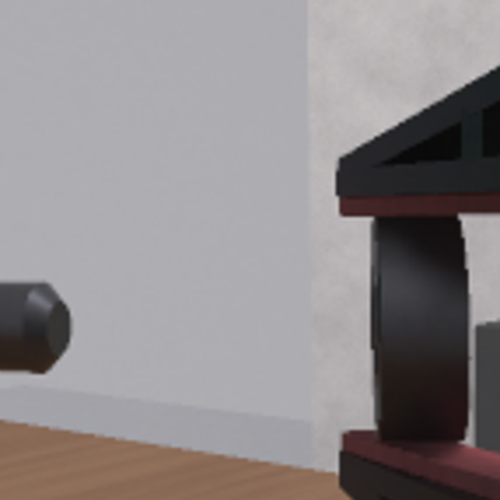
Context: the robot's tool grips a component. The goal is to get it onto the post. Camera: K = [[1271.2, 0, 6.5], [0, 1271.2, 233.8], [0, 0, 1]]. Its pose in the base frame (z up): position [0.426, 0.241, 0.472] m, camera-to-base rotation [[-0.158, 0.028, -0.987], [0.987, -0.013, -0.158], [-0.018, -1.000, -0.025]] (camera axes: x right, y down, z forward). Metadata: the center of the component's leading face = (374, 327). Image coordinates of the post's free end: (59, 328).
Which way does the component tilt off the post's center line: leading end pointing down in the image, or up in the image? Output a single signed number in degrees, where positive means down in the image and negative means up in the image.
+2

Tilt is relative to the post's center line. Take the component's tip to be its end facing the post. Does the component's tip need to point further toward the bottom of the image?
No

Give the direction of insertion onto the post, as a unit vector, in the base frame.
[-0.34, -0.94, 0.00]

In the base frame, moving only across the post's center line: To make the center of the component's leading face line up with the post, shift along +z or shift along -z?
-z

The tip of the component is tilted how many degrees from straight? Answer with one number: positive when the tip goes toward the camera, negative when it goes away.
+14°

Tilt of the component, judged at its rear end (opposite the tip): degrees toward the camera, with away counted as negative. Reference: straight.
-14°

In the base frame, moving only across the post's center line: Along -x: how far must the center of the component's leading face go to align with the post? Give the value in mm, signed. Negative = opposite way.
-2

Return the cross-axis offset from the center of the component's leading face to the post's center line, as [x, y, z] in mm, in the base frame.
[2.3, -0.8, -0.9]

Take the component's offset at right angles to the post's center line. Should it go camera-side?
Yes.

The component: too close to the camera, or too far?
Too far
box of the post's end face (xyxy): [47, 300, 71, 356]
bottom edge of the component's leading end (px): (376, 440)
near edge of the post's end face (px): (47, 328)
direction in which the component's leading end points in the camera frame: [-0.97, 0.02, 0.25]
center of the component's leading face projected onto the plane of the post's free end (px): (69, 317)
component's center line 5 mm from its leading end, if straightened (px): (426, 329)
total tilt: 15 degrees
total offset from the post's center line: 3 mm
